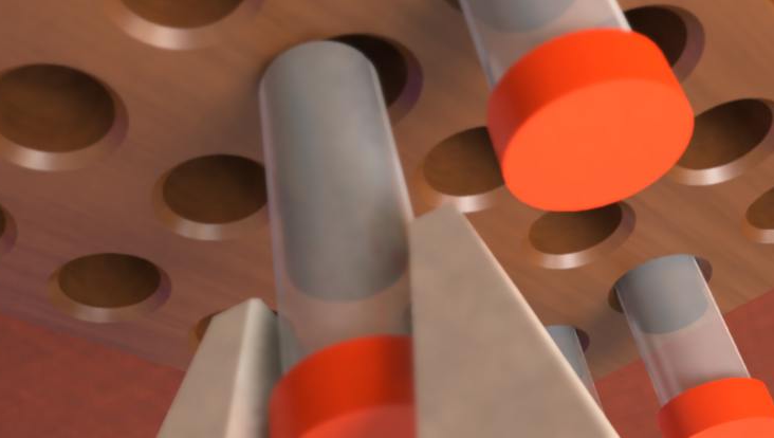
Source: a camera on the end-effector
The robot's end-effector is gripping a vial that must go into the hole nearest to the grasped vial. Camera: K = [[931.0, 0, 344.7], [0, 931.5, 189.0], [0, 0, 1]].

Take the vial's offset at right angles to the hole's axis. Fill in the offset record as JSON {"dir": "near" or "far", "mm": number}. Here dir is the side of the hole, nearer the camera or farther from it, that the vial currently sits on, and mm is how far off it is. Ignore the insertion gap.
{"dir": "near", "mm": 3}
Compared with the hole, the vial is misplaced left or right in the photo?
Left
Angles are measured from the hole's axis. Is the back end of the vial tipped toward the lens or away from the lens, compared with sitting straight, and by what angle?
Toward the lens, 9°
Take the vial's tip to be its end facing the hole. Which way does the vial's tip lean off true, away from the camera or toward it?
Away
